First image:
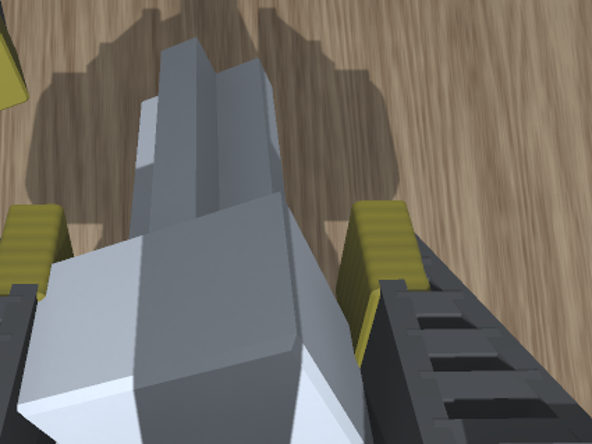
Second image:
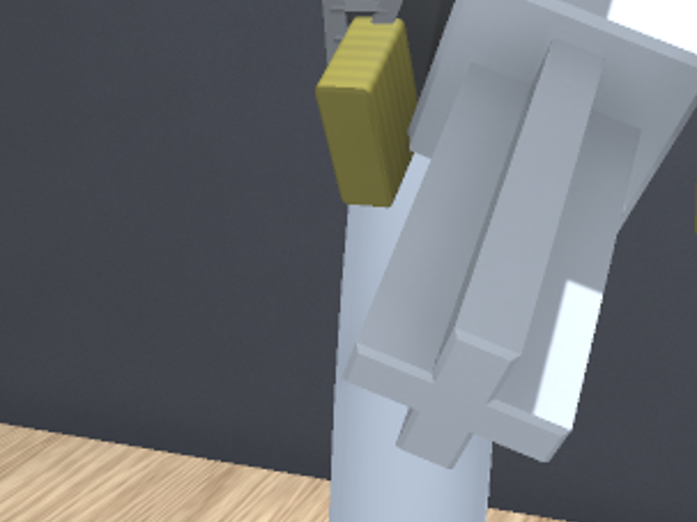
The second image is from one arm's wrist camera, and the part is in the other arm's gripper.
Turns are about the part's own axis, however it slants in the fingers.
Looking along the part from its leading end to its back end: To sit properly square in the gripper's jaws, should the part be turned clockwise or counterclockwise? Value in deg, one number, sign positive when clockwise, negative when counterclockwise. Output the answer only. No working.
-24
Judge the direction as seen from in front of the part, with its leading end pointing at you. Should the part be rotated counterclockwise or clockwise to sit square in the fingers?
Counterclockwise
